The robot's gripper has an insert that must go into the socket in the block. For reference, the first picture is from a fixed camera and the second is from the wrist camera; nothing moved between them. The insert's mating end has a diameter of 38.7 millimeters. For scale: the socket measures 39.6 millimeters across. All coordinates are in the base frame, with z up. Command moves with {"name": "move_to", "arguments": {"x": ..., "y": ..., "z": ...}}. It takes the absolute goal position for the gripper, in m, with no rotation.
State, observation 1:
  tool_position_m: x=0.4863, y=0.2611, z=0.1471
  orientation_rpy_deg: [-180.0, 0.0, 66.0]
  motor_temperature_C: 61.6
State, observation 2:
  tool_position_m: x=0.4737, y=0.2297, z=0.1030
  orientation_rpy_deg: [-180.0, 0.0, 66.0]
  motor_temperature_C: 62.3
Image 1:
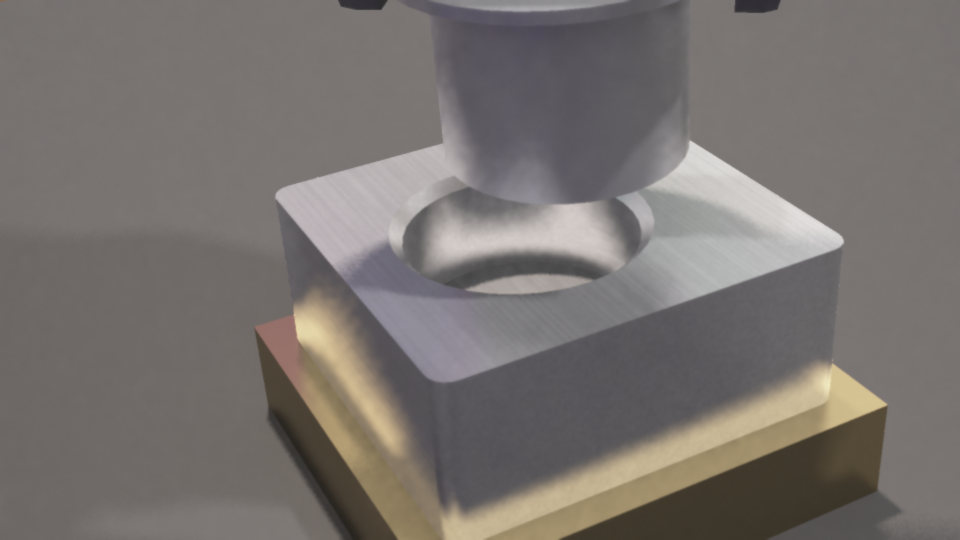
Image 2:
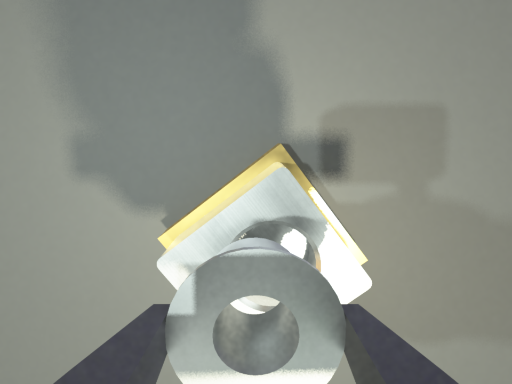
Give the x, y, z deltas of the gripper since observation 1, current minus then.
x=-0.0126, y=-0.0314, z=-0.0441

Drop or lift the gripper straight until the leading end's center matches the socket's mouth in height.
{"name": "move_to", "arguments": {"x": 0.4737, "y": 0.2297, "z": 0.0884}}

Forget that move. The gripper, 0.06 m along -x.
{"name": "move_to", "arguments": {"x": 0.4137, "y": 0.2297, "z": 0.1030}}
